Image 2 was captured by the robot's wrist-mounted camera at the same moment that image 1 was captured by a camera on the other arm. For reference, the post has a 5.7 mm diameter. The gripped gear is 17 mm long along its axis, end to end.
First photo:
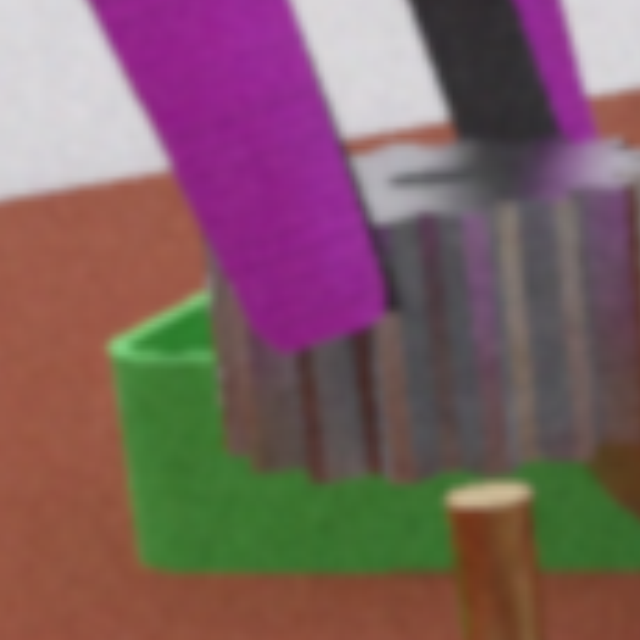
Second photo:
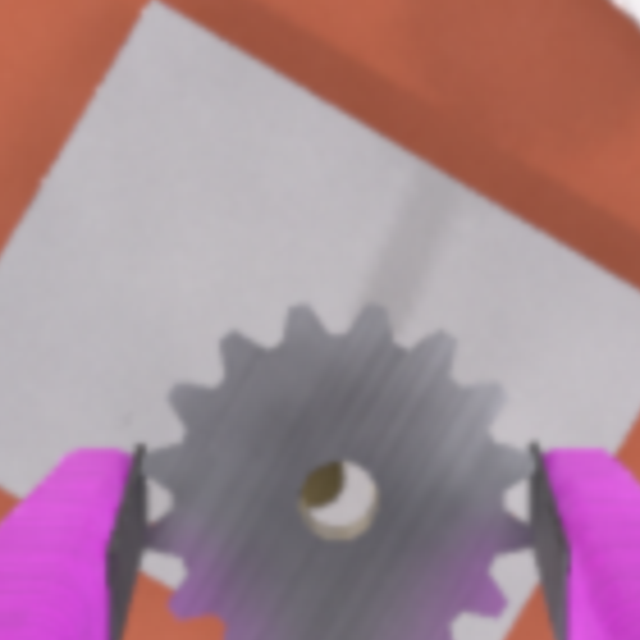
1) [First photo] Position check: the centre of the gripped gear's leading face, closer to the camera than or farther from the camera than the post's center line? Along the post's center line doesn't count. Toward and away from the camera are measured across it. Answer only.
closer
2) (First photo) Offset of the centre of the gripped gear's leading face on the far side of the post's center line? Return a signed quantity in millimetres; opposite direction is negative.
-2
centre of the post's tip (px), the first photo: (488, 495)
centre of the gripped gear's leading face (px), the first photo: (456, 425)
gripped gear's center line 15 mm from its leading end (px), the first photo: (434, 203)
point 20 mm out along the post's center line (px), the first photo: (456, 203)
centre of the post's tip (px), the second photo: (313, 477)
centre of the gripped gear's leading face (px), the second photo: (337, 490)
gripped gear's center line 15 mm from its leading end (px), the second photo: (338, 499)
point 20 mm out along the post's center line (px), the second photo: (310, 491)
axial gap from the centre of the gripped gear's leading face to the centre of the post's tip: 5 mm
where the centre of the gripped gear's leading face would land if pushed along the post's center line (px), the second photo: (337, 486)
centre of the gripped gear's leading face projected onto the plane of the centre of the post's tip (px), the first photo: (465, 503)
